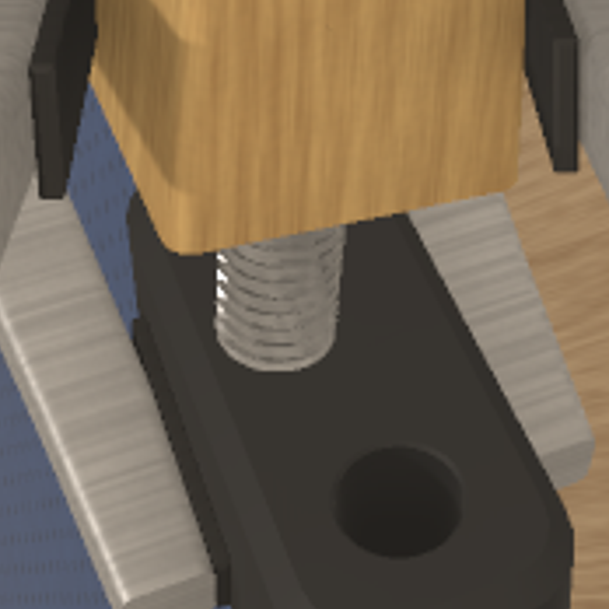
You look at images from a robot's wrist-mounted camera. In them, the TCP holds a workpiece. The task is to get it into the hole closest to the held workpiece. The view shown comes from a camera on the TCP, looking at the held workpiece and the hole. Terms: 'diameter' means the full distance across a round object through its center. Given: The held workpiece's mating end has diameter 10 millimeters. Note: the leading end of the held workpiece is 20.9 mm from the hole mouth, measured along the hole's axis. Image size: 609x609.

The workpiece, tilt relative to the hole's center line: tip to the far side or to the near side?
near side
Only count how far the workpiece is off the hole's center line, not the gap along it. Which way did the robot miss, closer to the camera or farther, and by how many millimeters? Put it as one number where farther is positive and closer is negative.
+2 mm
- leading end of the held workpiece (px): (275, 331)
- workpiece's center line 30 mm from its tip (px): (295, 25)
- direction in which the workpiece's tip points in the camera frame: [-0.08, 0.87, 0.49]
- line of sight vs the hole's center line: 35 deg
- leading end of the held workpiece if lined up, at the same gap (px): (398, 342)
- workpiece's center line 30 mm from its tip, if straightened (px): (258, 61)
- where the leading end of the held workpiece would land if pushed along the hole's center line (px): (285, 486)
